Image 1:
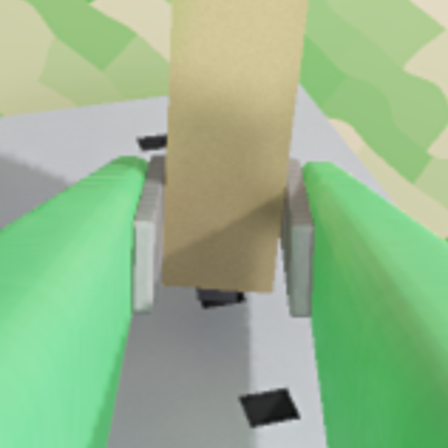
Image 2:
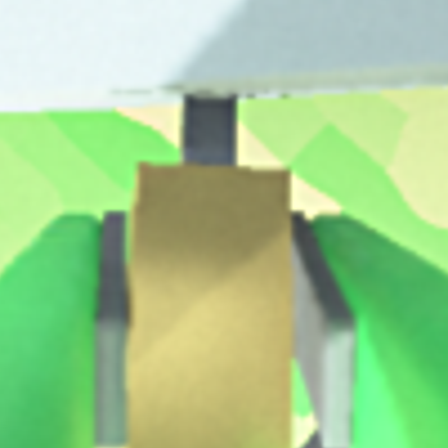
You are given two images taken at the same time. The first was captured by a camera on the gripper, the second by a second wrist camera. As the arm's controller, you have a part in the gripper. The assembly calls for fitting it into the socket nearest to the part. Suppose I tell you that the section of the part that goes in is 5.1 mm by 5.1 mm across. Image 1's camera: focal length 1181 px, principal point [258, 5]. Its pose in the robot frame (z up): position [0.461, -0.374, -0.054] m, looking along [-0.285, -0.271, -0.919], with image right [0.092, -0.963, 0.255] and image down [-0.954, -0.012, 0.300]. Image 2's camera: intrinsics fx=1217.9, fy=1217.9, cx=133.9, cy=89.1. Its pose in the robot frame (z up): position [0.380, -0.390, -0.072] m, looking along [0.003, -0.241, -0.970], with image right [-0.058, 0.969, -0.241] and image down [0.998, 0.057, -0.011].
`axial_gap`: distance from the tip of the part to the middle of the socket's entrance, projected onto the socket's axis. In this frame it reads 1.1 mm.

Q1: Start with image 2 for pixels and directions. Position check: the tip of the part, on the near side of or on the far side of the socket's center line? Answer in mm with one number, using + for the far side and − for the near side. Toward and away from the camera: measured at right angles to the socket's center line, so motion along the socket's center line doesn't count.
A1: -0.1
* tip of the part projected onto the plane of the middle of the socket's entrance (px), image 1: [217, 294]
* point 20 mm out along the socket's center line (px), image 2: [217, 304]
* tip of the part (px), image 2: [207, 104]
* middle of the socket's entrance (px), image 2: [203, 93]
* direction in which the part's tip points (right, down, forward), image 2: [0.04, -0.94, 0.33]
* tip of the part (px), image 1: [217, 286]
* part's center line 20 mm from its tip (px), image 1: [226, 176]
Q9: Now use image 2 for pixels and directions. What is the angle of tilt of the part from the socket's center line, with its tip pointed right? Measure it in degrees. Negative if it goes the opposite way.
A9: 4
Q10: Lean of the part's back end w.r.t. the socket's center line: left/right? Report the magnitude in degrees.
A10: 4° left
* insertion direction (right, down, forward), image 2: [-0.06, -1.00, 0.03]
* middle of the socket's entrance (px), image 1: [220, 293]
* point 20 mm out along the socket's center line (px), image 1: [214, 154]
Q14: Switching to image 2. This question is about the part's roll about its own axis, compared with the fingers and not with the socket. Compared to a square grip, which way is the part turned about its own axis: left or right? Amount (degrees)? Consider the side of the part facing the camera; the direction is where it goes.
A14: Unclear from this view: probably between 25° left and 7° right. I'd look again from closer, or from another side.
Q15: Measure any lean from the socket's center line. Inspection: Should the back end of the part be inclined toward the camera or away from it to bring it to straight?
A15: The back end should be inclined 18° away from the camera.
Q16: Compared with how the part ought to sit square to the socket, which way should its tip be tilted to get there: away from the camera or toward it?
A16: Toward it
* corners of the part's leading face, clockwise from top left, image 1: [199, 270], [237, 273], [235, 303], [196, 300]
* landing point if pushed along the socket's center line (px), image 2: [207, 92]
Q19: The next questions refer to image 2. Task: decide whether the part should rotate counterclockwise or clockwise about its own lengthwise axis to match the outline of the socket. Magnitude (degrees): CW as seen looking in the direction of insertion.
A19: Unclear from this view: somewhere between 7° clockwise and 25° counterclockwise. A closer look or another angle would help.
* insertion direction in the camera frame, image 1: [0.03, 0.95, 0.32]
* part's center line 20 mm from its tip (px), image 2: [204, 315]
